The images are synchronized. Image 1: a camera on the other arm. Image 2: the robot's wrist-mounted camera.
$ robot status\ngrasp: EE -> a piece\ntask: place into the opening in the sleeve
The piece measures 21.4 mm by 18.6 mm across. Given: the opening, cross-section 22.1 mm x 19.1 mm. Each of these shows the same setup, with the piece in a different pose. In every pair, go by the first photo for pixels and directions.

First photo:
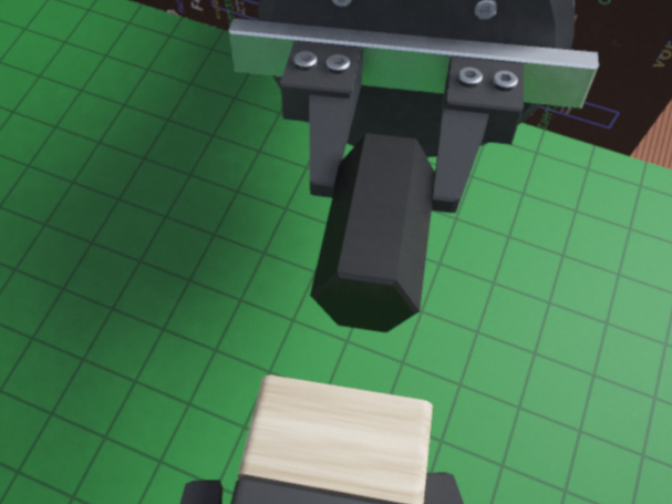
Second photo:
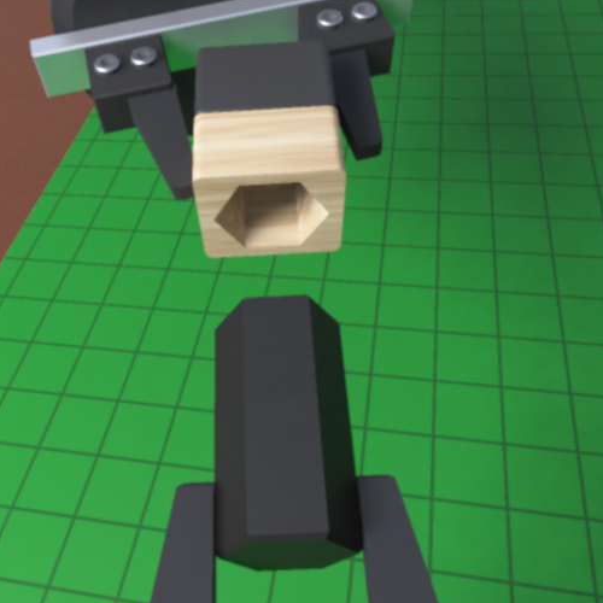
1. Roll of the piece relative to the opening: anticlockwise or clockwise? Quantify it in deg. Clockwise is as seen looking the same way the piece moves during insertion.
0°

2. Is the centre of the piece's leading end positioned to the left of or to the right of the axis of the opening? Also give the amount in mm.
0 mm

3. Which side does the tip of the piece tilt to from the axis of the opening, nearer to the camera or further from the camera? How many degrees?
0°

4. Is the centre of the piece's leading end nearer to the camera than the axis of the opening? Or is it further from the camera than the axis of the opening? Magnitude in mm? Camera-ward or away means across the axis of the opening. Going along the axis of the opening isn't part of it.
0 mm

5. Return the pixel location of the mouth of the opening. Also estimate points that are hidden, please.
(344, 418)

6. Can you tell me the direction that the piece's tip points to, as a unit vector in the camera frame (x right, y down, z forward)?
[-0.19, 0.81, -0.55]

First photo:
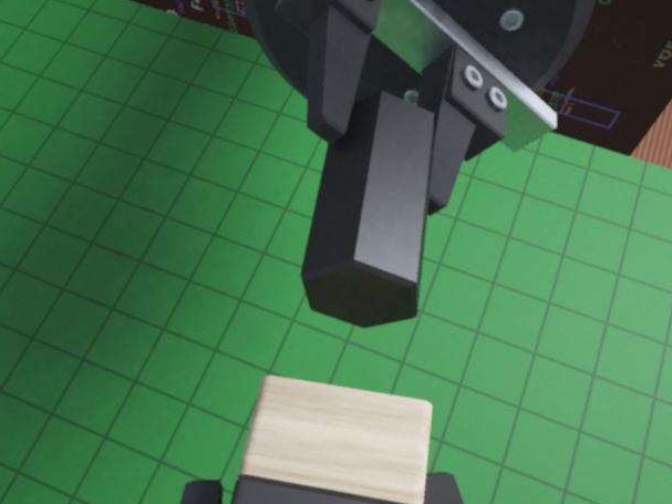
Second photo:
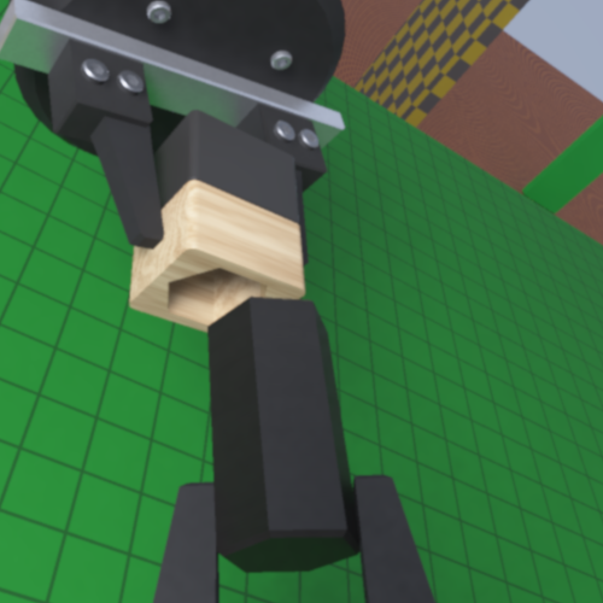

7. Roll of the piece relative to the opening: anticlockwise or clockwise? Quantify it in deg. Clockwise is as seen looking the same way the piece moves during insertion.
23° anticlockwise

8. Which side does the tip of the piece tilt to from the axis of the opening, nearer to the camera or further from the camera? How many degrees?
3° further

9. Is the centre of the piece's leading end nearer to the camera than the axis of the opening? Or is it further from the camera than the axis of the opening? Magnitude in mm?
16 mm nearer

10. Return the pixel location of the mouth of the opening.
(344, 418)

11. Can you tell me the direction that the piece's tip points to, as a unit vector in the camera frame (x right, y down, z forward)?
[-0.17, 0.84, -0.51]

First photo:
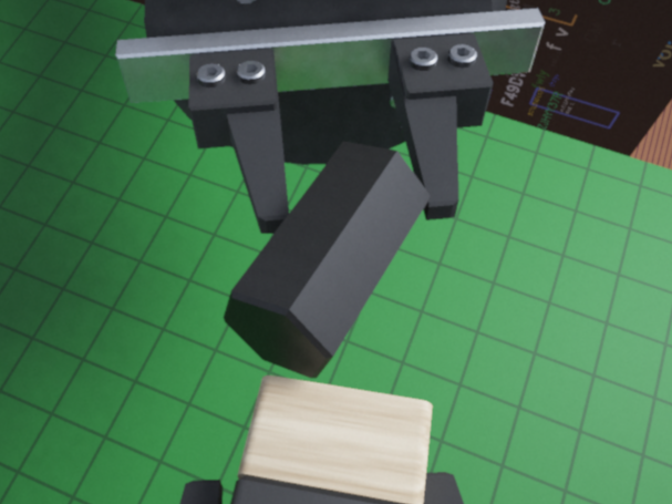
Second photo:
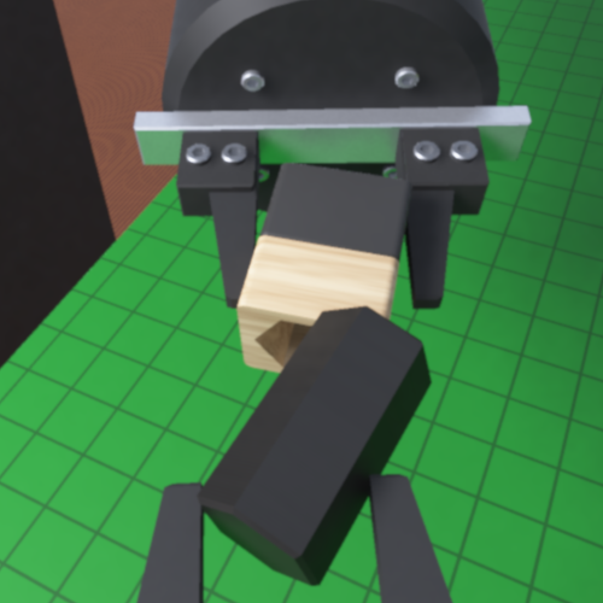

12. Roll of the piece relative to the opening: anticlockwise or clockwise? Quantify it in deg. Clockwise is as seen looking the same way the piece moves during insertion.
13° clockwise

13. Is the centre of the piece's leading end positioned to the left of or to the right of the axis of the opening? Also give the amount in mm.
14 mm left

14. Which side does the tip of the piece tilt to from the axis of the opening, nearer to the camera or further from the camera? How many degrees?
2° further

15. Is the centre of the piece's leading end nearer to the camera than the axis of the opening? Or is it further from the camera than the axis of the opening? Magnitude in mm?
14 mm nearer

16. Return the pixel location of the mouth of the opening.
(344, 418)

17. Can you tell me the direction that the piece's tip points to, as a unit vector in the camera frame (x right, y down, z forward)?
[-0.49, 0.73, -0.48]

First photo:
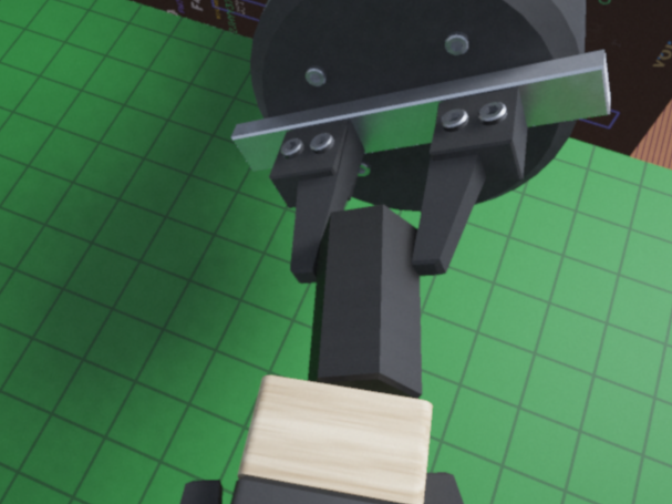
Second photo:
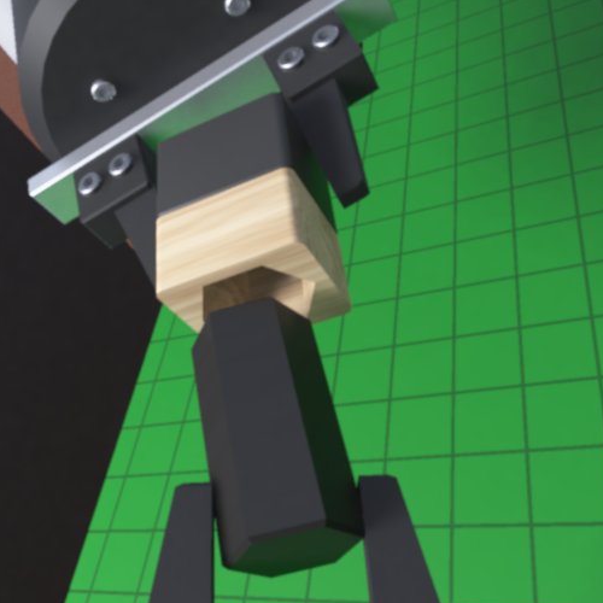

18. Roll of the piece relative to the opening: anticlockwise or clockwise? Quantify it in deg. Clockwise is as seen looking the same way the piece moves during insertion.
17° clockwise

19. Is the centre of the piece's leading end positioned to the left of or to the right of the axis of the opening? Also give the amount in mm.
3 mm right

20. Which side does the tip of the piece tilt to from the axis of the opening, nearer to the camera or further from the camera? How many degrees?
0°

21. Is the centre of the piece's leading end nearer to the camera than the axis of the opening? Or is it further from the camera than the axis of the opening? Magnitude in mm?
1 mm further

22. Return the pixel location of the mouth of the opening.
(344, 418)

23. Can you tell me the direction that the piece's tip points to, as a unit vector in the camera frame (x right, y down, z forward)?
[-0.08, 0.82, -0.56]
